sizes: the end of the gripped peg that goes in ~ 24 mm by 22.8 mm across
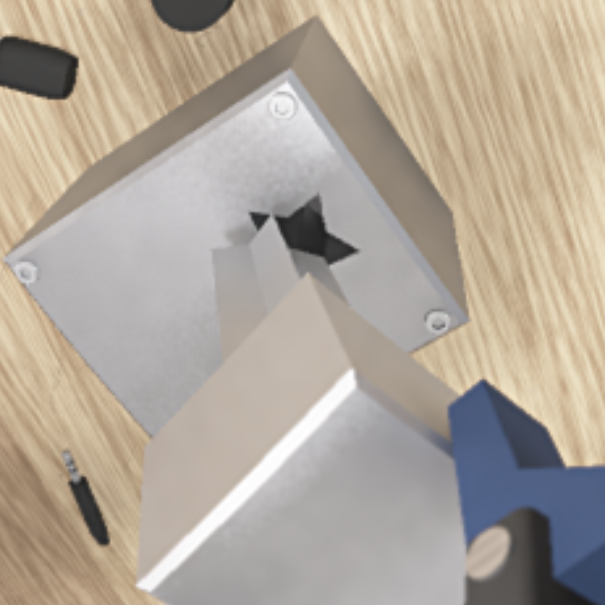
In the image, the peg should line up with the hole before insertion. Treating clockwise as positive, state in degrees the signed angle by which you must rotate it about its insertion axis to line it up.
+13°

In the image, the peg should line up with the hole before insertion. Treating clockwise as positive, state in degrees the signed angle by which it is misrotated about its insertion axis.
-13°

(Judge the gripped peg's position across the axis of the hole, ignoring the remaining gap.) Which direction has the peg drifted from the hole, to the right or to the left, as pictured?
It has drifted to the left.

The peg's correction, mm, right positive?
5 mm

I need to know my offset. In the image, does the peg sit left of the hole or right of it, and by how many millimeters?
Left of it, 5 mm

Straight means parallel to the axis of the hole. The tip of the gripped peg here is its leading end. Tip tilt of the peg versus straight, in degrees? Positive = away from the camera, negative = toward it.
+12°

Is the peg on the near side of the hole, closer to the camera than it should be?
No

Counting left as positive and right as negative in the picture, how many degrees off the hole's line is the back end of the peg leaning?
-10°
